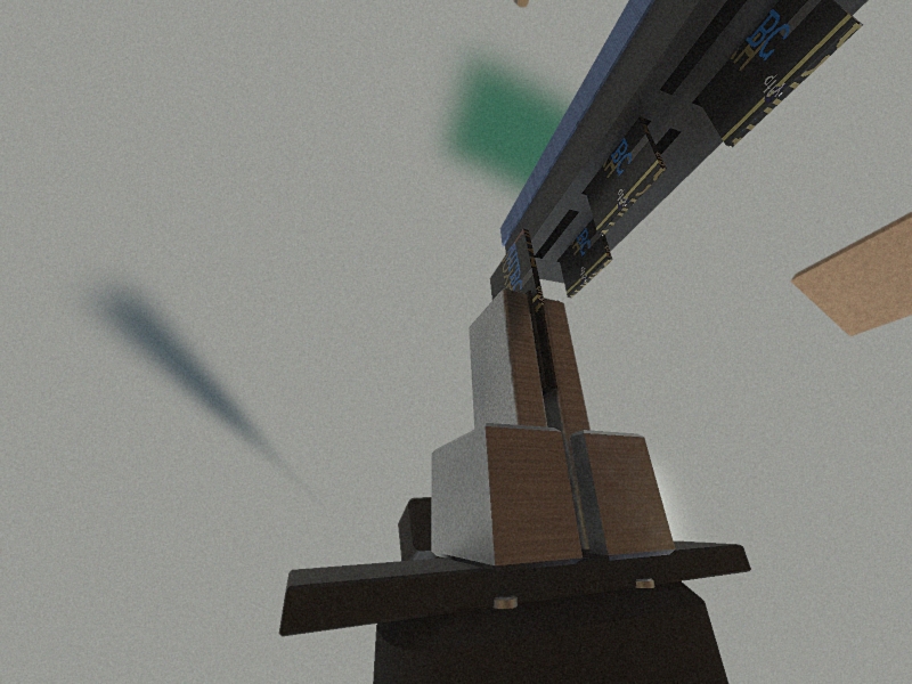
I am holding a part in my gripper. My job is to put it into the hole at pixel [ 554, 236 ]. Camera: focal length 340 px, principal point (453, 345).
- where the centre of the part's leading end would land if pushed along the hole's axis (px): (503, 224)
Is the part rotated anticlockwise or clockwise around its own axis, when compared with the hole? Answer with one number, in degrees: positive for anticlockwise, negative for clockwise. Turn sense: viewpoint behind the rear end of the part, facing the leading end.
-5
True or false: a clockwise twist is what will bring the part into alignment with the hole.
False
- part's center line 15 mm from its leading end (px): (512, 286)
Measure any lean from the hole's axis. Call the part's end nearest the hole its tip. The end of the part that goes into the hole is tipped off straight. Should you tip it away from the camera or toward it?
toward
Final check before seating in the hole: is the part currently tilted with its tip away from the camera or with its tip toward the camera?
It is tilted with its tip 7° away from the camera.
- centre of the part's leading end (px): (507, 255)
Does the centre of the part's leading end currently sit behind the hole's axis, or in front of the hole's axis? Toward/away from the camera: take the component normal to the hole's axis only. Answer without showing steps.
in front
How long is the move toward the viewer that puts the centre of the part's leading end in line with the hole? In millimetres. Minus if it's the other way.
-12.5
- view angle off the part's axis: 42°
